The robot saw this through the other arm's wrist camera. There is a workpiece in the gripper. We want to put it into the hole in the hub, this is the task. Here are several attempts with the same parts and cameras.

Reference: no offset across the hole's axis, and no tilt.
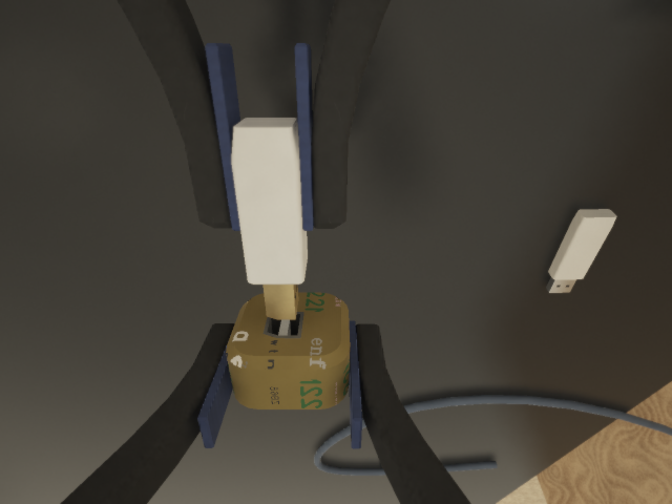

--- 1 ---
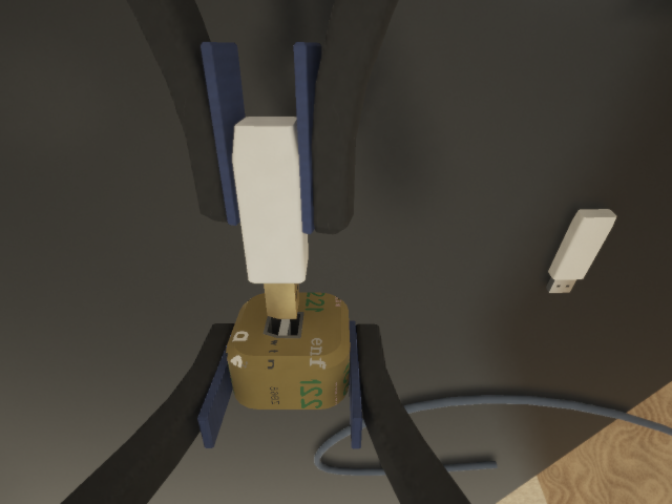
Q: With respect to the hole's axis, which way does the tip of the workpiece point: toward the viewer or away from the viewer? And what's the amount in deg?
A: 0°
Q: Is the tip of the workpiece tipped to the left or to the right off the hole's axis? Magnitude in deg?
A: 0°
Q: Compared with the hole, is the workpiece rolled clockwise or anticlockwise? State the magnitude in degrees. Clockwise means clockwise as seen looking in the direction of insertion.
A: 0°

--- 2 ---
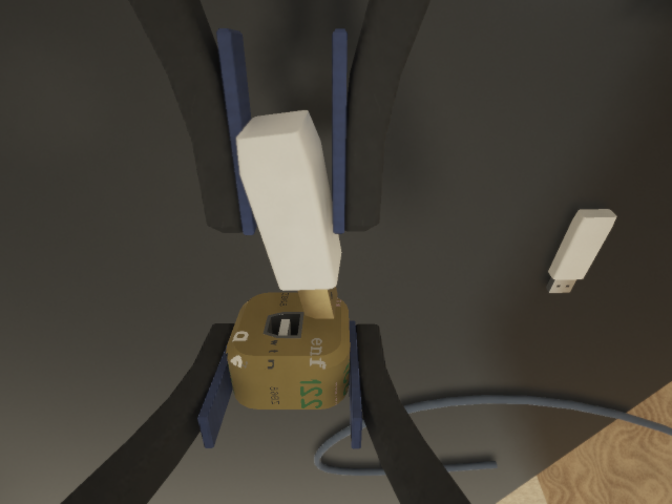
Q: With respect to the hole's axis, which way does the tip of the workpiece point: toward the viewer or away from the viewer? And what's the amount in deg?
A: away, 8°
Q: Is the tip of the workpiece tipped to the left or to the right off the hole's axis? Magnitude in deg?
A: right, 10°
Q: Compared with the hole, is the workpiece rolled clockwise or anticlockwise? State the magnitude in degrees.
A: clockwise, 7°

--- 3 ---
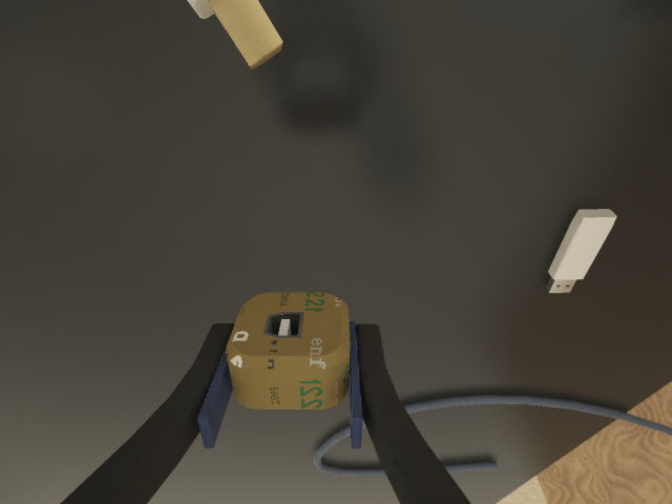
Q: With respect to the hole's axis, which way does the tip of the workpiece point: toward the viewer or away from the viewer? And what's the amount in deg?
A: toward, 8°
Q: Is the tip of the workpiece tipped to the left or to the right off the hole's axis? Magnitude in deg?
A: right, 31°
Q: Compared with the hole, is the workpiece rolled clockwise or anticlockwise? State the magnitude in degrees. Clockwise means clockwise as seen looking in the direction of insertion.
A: anticlockwise, 12°
